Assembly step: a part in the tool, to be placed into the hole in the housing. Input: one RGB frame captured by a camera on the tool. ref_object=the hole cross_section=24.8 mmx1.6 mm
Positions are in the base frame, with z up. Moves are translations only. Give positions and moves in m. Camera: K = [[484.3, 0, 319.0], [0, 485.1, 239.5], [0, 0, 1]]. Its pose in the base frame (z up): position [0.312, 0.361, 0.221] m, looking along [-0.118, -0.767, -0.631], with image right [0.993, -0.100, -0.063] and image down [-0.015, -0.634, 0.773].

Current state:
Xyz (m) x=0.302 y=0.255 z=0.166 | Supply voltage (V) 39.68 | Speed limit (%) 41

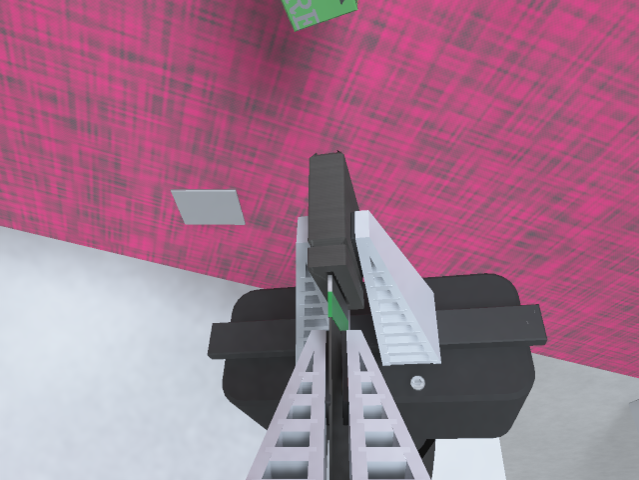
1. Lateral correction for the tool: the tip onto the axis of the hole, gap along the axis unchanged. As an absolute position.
x=0.302 y=0.255 z=0.166
